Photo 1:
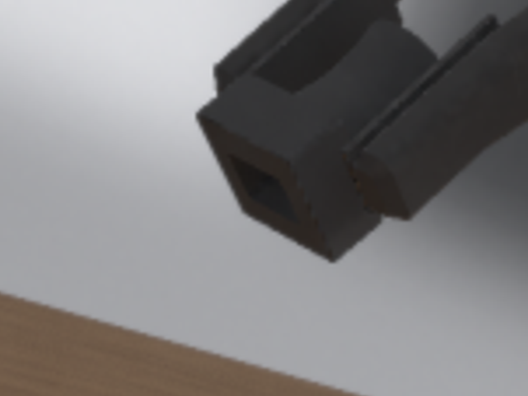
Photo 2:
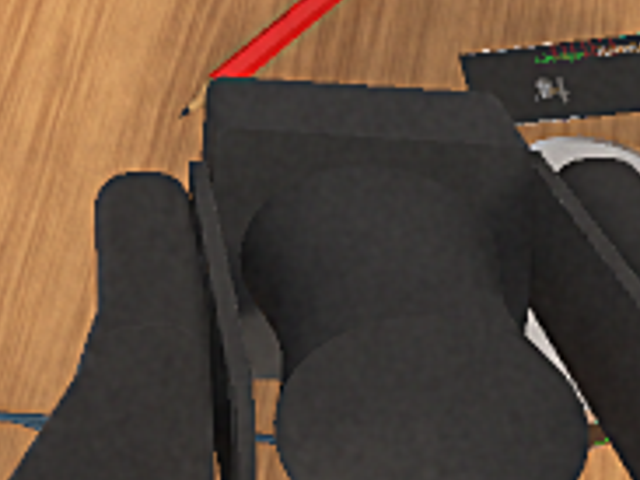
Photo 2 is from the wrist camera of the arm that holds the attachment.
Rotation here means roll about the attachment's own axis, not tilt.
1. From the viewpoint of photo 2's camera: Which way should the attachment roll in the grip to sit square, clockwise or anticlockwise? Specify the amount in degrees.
anticlockwise, 5.3°
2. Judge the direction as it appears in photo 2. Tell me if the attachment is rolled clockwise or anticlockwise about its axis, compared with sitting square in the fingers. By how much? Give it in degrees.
clockwise, 5.3°
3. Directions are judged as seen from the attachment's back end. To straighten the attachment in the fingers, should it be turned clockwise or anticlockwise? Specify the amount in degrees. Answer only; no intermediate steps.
anticlockwise, 5.3°
